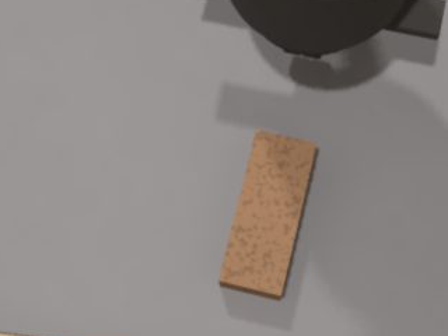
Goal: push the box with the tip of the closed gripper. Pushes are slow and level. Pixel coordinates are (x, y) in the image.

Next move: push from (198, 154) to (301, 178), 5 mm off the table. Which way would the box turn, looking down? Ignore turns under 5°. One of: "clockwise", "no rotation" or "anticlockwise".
clockwise
